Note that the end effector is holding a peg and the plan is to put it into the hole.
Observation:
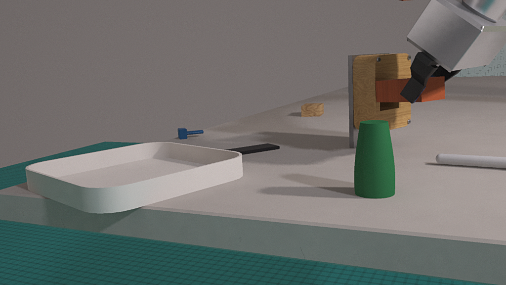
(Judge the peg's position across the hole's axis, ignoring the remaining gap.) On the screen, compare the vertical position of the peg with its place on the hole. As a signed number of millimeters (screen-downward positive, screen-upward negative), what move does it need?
+9.5 mm
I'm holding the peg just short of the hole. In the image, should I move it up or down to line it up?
down
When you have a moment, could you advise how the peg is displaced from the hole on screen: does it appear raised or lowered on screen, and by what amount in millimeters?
Raised, 9.5 mm
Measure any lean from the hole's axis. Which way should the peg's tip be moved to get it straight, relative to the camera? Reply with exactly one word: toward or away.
toward
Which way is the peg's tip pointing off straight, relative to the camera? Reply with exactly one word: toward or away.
away
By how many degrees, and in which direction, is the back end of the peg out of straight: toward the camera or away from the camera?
9.7°, toward the camera
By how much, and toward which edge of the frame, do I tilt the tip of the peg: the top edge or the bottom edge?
2.0° toward the top edge
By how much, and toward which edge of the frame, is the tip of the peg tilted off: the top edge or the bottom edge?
2.0° toward the bottom edge
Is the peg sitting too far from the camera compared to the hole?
No
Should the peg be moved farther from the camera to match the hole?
Yes
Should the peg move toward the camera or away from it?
away
